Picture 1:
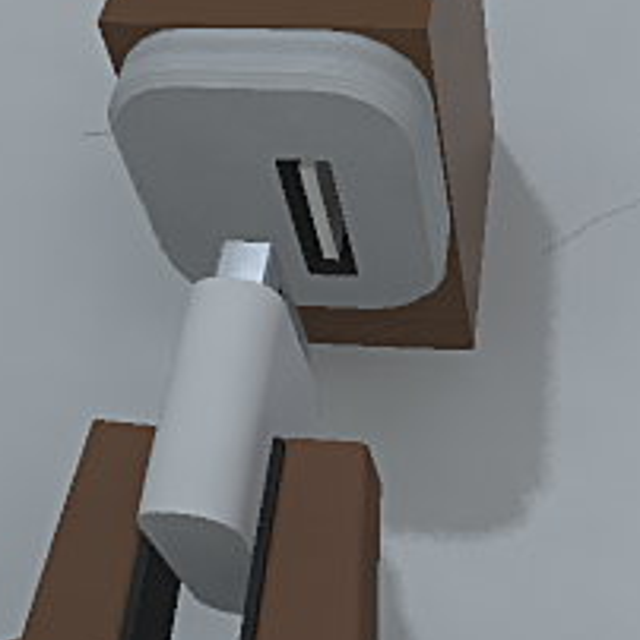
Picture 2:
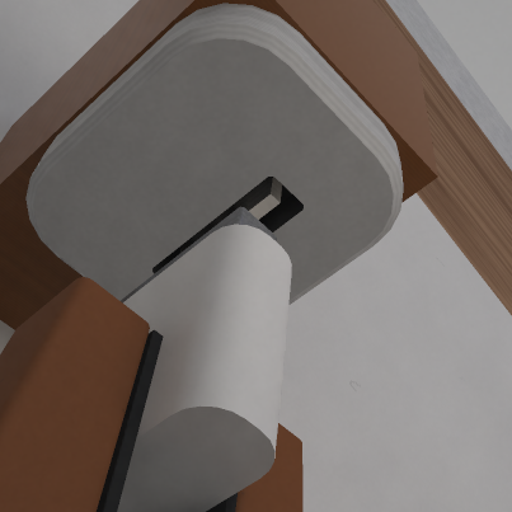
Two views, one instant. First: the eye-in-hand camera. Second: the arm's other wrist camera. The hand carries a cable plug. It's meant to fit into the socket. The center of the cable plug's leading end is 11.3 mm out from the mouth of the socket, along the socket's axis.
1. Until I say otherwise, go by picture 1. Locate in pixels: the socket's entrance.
(318, 221)
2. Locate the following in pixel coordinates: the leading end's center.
(269, 298)
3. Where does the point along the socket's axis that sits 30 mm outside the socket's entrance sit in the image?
(275, 450)
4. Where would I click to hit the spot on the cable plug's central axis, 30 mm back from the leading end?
(220, 544)
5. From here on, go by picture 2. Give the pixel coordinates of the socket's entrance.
(226, 239)
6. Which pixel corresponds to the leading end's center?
(193, 272)
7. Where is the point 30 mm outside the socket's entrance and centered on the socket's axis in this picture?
(192, 406)
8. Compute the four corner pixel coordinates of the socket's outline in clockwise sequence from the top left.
(149, 270), (271, 174), (306, 207), (185, 298)
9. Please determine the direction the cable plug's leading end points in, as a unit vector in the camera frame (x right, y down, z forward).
[0.00, -0.59, 0.80]
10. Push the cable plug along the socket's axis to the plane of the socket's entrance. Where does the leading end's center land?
(206, 219)
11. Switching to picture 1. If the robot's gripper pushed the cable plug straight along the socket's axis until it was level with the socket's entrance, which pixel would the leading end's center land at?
(286, 218)
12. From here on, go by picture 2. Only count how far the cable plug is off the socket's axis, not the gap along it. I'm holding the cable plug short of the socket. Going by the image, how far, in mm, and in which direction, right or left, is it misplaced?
3 mm, left
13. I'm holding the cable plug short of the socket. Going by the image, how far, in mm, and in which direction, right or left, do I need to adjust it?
3 mm, right
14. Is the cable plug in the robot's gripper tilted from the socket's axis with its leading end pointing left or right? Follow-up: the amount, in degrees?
0°
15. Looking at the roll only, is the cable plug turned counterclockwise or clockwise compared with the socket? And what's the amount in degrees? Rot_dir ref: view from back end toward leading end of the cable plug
0°
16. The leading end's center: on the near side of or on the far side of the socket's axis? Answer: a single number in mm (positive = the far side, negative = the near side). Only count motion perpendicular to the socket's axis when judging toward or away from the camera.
-2
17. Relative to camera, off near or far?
Near
